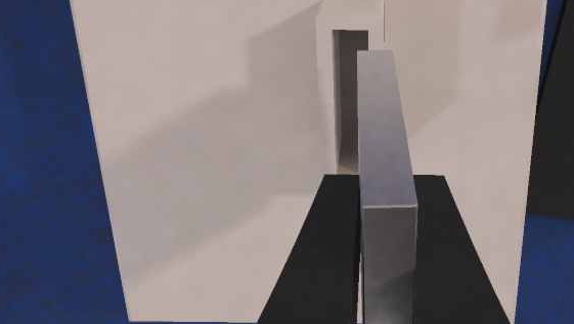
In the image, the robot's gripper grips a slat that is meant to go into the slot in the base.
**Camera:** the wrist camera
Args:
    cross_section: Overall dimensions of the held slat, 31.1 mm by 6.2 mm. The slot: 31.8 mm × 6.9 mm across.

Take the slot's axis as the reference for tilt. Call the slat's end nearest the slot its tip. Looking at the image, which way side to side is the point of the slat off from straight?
Left
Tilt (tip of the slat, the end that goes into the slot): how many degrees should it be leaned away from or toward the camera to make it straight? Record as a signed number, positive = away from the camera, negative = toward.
4°
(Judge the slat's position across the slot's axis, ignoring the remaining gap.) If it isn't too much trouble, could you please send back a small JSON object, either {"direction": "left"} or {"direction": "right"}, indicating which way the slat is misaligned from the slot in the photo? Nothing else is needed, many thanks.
{"direction": "right"}
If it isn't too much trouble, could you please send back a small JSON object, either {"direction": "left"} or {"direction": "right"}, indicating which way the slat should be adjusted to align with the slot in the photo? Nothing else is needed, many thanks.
{"direction": "left"}
